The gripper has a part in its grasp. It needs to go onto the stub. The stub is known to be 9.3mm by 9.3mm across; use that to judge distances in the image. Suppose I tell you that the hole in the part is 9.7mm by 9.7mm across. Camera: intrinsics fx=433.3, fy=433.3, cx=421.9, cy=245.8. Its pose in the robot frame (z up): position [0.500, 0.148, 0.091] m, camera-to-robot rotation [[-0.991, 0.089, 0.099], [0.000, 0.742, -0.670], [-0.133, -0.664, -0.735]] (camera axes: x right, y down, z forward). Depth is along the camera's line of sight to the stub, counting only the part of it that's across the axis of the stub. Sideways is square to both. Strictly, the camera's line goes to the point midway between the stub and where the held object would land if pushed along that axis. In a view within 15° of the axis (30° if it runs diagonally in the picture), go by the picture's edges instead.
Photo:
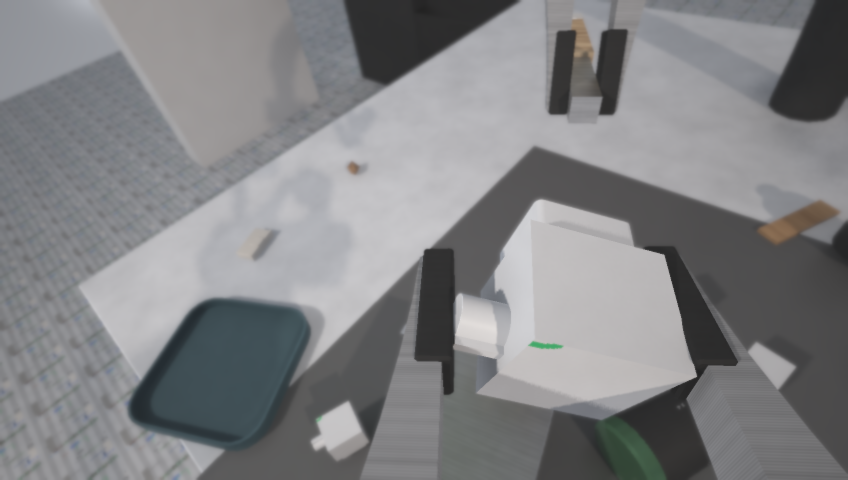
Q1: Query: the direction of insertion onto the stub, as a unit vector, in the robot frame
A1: [-0.15, -0.98, -0.10]
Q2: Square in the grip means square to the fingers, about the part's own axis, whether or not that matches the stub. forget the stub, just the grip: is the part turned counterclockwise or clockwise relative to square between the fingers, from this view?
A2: clockwise
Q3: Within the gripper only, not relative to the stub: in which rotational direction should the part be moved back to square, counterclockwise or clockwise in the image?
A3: Counterclockwise
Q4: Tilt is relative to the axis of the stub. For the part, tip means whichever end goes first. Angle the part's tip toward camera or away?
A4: away
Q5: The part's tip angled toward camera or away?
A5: toward
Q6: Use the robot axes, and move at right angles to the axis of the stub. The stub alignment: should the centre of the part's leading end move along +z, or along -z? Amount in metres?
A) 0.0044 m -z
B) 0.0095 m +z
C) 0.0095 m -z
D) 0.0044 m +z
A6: A
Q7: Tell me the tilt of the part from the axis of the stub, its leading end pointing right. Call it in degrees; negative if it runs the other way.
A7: 1
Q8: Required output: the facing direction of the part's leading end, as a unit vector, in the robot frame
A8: [-0.13, -0.99, 0.06]
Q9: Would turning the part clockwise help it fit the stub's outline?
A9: No.
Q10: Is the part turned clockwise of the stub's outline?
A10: Yes.
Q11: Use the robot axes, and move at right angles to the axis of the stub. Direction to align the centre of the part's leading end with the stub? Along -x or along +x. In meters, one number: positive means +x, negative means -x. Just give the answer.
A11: -0.0121
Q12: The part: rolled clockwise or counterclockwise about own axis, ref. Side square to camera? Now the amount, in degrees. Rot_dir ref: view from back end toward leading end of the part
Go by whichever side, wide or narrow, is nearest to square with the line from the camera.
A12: clockwise, 31°
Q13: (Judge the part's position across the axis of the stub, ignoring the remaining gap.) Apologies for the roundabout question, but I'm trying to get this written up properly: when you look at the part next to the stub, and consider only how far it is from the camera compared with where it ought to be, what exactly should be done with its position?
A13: Move it farther from the camera
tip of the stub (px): x=584, y=110
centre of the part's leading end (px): x=560, y=240
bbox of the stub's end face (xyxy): [567, 96, 602, 123]
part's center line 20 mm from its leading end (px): x=567, y=323
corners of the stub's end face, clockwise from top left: x=572, y=96, x=602, y=96, x=596, y=123, x=567, y=123
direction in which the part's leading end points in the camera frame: [0.12, -0.79, 0.61]
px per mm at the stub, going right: 3.3
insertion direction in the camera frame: [0.16, -0.68, 0.72]
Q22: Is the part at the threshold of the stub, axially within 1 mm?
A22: no
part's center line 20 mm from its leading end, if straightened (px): x=567, y=313
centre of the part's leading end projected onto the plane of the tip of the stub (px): x=546, y=99
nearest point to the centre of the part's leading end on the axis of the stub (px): x=618, y=256
